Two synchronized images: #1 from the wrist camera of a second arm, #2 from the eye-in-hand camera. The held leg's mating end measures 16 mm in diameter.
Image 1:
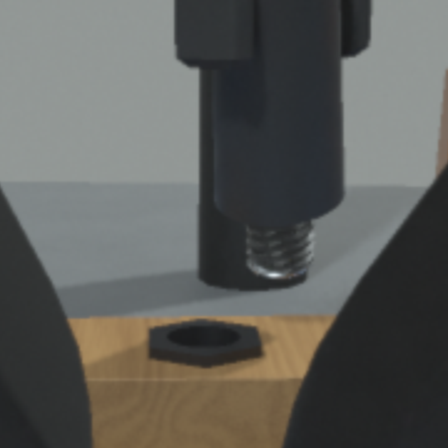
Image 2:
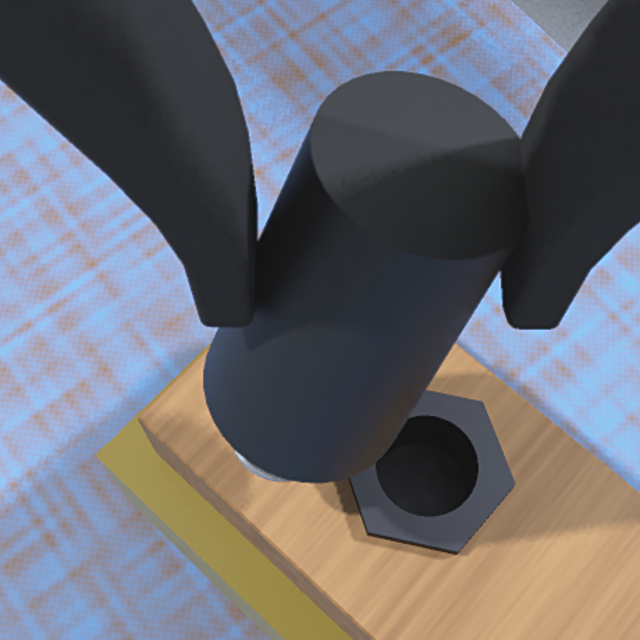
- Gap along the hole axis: 13.1 mm
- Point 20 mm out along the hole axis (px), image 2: [439, 431]
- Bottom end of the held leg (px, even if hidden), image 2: [278, 436]
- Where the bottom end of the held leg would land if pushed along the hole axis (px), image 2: [281, 458]
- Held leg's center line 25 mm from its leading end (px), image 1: [278, 162]
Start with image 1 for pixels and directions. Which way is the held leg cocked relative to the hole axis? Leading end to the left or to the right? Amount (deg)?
4 degrees right
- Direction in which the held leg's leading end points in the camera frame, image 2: [-0.26, 0.54, 0.80]
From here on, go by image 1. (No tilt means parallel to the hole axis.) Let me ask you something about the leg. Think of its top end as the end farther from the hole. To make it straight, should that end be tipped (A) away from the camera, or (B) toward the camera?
A
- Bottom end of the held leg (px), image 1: [280, 262]
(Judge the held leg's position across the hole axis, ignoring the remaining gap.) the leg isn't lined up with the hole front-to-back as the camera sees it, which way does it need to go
forward, toward the camera
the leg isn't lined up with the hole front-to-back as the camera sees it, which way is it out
back, away from the camera
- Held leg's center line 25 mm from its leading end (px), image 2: [319, 360]
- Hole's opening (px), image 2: [427, 465]
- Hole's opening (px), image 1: [203, 336]
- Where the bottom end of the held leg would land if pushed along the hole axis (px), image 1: [278, 316]
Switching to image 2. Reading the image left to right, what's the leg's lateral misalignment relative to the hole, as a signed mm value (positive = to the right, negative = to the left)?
-24.2 mm
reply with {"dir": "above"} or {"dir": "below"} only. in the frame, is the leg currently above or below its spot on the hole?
{"dir": "above"}
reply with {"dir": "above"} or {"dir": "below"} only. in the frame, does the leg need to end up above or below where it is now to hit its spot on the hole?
{"dir": "below"}
